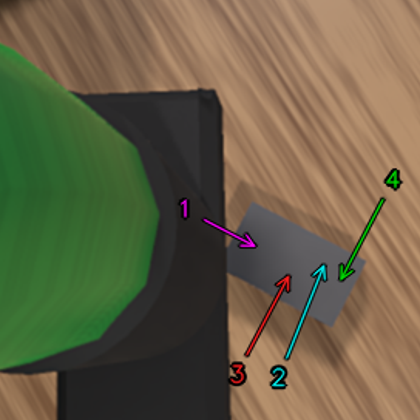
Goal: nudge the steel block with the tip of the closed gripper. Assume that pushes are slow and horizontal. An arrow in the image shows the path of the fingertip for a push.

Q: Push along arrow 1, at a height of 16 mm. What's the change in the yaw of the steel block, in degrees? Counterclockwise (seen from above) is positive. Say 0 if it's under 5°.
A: 0
